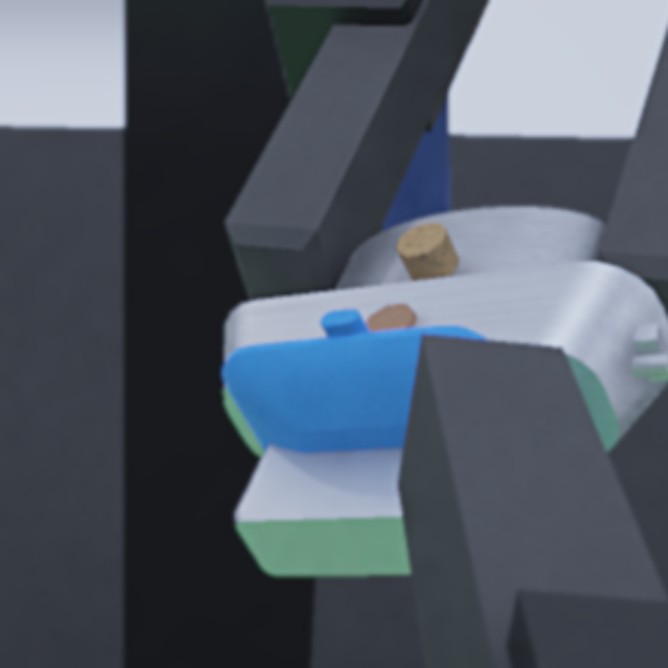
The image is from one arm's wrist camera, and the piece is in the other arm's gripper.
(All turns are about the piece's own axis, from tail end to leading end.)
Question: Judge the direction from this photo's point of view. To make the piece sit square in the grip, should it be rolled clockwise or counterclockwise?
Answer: Clockwise
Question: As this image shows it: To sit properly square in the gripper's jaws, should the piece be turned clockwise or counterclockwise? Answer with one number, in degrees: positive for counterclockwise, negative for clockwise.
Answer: -14
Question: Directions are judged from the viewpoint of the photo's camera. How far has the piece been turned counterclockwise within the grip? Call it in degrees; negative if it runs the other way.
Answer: 14
